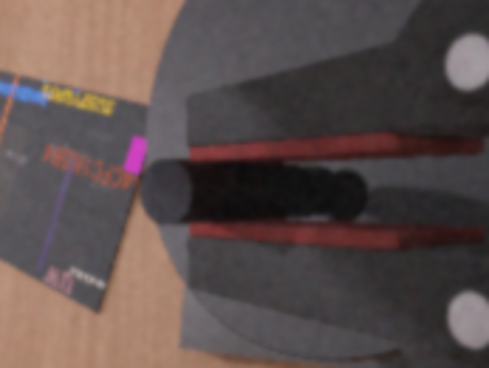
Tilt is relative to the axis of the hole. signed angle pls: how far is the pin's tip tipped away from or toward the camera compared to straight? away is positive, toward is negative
+8.3°
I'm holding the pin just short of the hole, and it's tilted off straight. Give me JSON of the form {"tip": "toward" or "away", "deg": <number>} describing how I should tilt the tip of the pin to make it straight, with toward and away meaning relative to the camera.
{"tip": "toward", "deg": 8.3}
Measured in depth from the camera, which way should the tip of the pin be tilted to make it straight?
Toward the camera
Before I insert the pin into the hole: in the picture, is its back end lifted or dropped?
Dropped
